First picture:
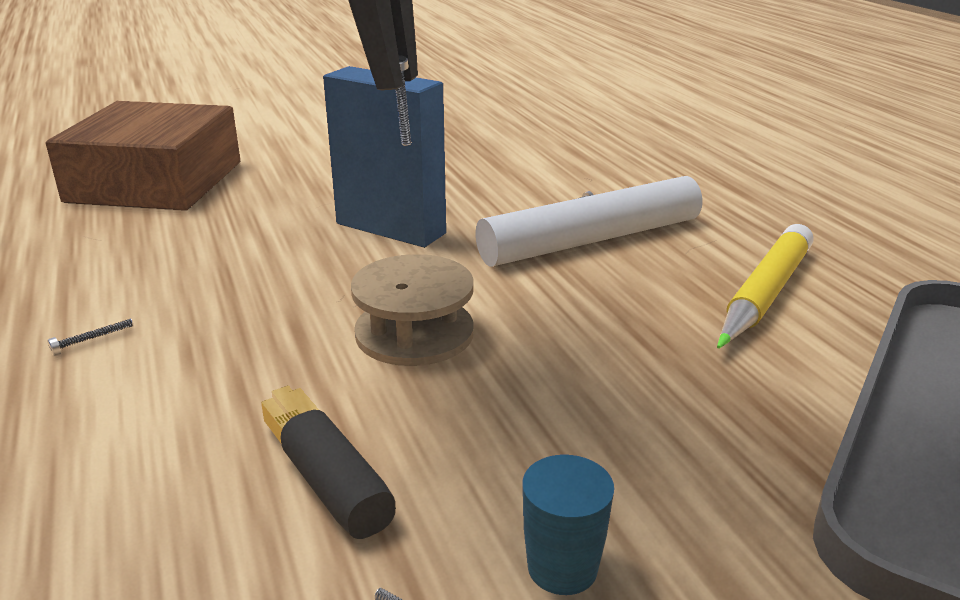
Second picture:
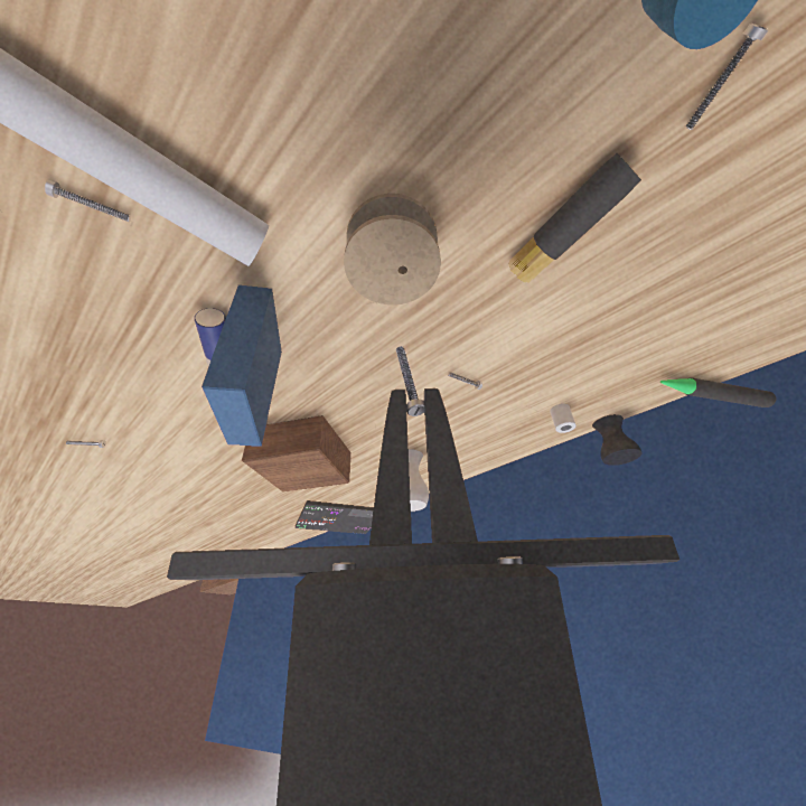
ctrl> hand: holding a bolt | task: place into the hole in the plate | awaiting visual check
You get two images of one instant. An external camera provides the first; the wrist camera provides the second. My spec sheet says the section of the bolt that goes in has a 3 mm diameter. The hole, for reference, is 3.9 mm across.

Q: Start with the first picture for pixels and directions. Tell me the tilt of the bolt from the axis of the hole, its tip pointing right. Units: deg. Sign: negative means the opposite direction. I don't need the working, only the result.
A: 3.4
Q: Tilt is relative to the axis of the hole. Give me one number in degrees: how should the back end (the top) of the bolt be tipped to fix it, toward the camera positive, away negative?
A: -8.9°
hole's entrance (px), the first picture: (401, 286)
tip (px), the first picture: (406, 143)
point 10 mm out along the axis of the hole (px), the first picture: (400, 258)
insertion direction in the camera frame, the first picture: [0.00, 0.87, 0.49]
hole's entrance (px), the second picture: (402, 270)
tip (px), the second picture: (400, 349)
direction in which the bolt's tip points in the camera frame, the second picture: [-0.19, -0.79, 0.59]
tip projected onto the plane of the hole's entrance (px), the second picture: (397, 264)
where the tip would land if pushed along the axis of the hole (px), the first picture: (412, 284)
